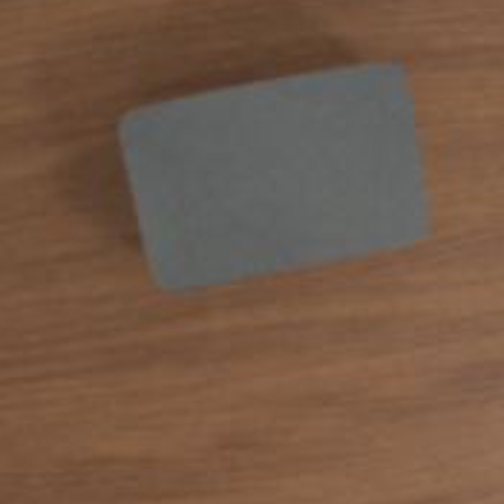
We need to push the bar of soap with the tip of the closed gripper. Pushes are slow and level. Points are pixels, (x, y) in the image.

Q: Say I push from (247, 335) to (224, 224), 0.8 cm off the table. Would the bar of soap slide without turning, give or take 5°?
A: No.

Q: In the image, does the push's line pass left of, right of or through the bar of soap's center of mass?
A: Left of it

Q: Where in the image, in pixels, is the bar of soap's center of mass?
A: (275, 171)

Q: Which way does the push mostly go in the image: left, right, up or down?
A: up
